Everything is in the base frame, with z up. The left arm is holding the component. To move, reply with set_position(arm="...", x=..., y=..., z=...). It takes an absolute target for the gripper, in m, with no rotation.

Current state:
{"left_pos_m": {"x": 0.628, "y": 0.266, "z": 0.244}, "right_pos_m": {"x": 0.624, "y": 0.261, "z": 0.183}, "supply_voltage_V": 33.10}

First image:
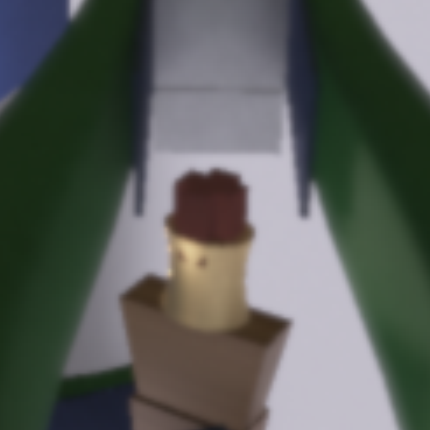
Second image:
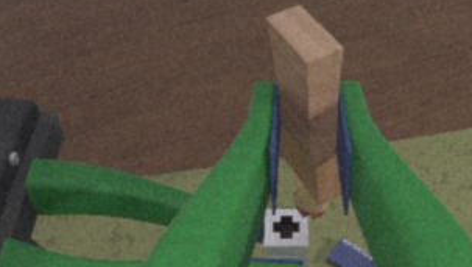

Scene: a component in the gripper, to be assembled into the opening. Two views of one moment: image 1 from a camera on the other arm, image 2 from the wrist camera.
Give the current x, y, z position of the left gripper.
{"x": 0.628, "y": 0.266, "z": 0.244}

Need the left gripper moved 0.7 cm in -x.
set_position(arm="left", x=0.621, y=0.266, z=0.244)
